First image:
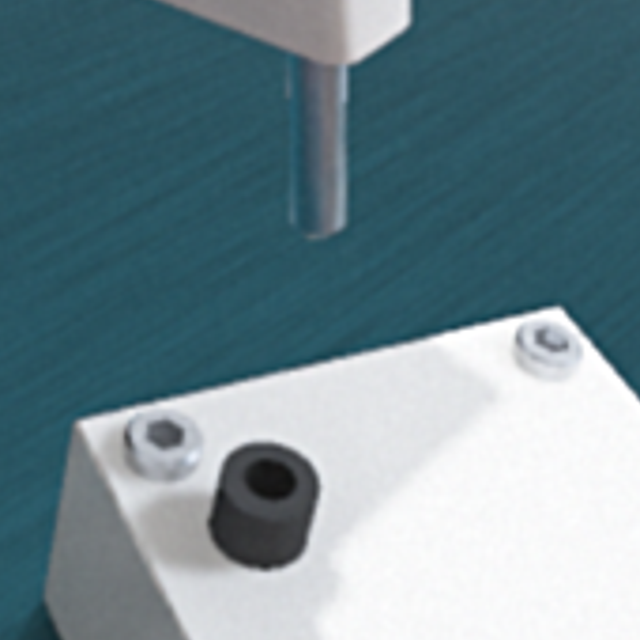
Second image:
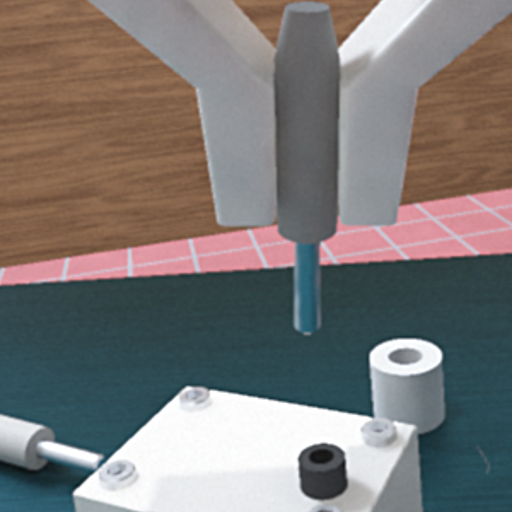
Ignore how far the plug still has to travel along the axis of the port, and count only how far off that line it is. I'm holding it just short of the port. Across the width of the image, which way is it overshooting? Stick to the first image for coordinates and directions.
To the left.
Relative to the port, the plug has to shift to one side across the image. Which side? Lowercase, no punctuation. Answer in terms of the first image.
right
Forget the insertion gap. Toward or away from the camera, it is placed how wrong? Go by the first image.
Too far away from the camera
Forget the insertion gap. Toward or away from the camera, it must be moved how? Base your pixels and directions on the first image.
Toward the camera
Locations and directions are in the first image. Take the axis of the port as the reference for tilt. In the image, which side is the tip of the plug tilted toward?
Right
